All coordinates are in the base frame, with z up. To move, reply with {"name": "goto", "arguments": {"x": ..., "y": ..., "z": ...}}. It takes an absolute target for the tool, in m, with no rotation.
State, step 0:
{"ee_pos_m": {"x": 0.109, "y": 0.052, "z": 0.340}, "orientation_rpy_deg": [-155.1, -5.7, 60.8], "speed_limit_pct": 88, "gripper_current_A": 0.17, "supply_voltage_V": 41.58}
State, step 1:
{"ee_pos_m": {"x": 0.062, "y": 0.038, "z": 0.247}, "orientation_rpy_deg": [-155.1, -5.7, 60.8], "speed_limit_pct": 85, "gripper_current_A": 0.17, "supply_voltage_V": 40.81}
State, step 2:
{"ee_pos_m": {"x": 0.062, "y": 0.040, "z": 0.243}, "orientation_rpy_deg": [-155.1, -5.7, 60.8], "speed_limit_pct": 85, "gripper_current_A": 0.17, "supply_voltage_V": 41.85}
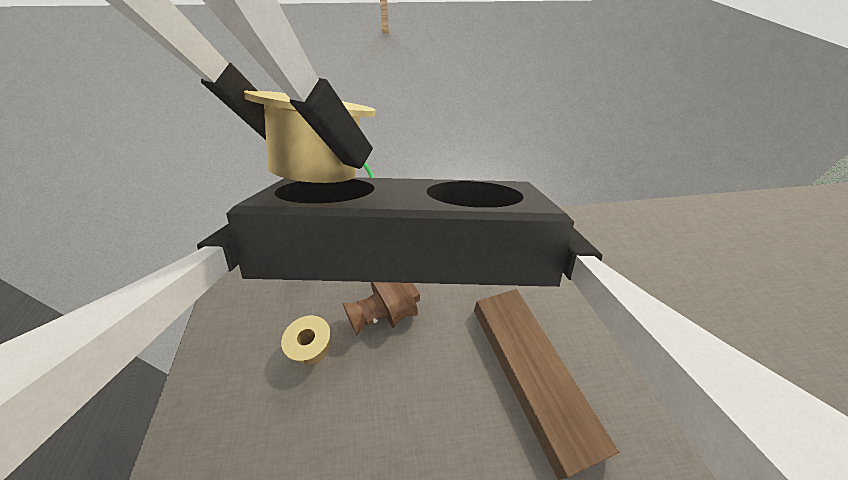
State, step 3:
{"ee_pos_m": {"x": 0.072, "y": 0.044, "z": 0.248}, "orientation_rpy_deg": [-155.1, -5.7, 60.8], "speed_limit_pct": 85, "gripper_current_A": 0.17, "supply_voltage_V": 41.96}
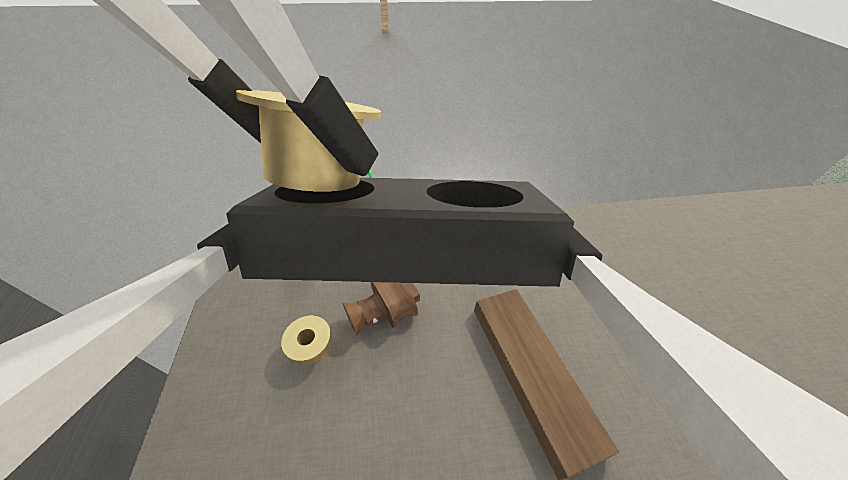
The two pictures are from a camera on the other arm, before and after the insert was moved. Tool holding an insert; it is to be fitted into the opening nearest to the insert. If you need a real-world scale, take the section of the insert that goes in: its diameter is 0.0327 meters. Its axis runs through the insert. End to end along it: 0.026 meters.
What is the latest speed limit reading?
85%
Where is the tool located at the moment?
{"x": 0.072, "y": 0.044, "z": 0.248}
